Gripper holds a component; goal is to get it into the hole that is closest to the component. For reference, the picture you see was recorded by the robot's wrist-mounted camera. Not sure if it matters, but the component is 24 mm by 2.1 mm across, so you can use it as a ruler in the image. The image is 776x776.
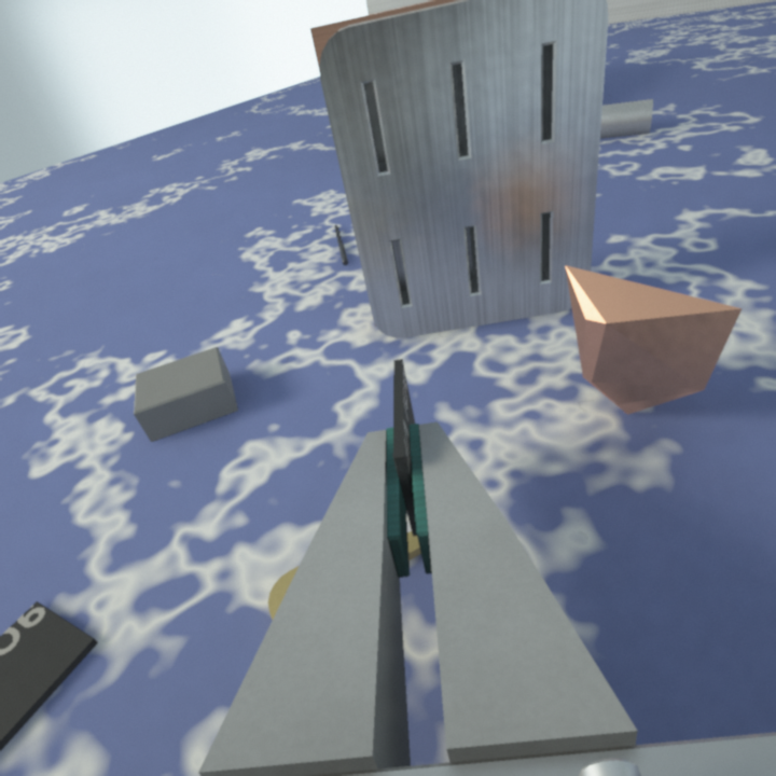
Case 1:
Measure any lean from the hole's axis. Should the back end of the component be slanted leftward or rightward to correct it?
It should be slanted rightward.
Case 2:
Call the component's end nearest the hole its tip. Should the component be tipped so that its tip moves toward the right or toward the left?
Its tip should move toward the left.
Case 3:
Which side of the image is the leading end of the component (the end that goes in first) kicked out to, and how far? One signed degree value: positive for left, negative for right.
-2°
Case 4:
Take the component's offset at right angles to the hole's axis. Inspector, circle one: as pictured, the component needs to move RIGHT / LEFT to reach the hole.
Right
